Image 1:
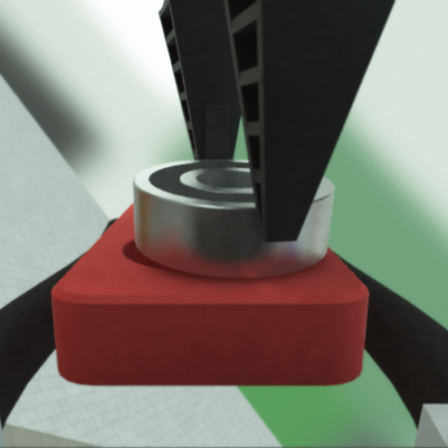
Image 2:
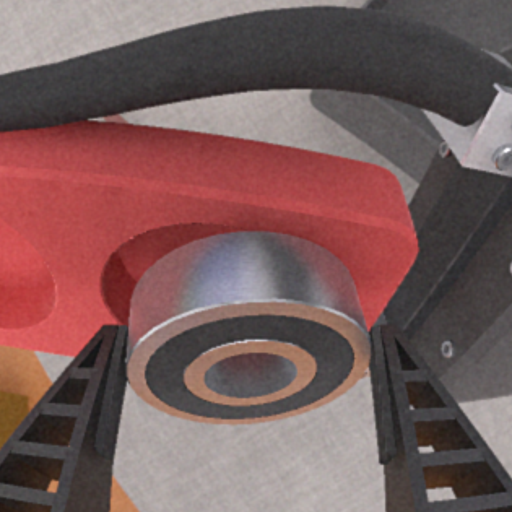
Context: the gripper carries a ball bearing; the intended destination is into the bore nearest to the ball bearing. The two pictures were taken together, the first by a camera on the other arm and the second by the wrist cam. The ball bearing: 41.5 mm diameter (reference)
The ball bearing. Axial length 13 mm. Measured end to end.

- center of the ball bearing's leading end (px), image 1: (230,237)
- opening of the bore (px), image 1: (214,245)
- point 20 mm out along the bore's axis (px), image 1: (214,159)
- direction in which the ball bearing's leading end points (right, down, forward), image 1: [-0.03, 0.93, 0.36]
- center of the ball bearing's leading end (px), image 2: (244,314)
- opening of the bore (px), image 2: (208,305)
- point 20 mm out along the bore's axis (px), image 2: (198,399)
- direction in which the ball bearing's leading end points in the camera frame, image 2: [-0.13, -0.79, 0.60]
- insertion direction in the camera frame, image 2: [0.00, -0.80, 0.60]
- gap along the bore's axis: 3.6 mm
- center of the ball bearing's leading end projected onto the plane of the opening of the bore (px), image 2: (245,298)
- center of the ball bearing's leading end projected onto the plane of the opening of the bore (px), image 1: (230,253)
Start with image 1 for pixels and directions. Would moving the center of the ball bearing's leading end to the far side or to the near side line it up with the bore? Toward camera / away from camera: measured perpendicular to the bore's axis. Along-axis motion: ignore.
far side
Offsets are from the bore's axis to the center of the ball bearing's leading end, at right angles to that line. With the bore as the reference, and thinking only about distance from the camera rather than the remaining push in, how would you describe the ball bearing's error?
Closer to the camera than the target
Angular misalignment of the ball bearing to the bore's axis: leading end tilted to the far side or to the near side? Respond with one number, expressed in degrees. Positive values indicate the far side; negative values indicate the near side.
7.0
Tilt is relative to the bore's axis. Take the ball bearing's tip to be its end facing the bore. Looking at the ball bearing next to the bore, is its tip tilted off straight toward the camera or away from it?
Its tip is tilted off away from the camera.
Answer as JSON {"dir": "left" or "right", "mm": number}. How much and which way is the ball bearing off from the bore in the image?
{"dir": "right", "mm": 3.7}
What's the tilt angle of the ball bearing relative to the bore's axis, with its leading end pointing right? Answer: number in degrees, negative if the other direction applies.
-1.7
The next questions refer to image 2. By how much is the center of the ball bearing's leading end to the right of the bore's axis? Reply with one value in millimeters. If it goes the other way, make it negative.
6.9
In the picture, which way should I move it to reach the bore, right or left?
left
